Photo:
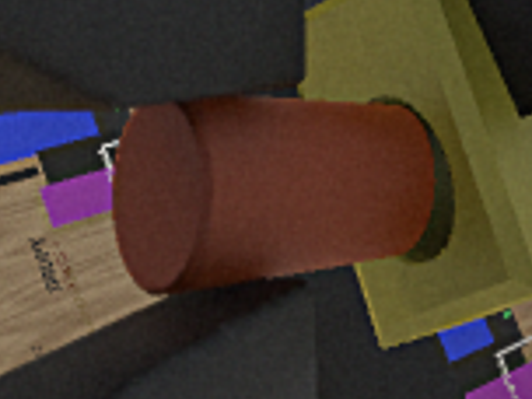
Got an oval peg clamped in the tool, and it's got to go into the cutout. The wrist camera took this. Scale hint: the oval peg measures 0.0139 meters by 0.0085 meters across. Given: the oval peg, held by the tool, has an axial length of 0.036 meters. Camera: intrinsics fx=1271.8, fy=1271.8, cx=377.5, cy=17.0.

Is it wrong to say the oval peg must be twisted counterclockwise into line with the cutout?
No

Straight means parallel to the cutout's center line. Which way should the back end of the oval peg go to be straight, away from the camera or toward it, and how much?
Away from the camera, 8 degrees.

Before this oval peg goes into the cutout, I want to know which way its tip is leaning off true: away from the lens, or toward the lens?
Away from the lens
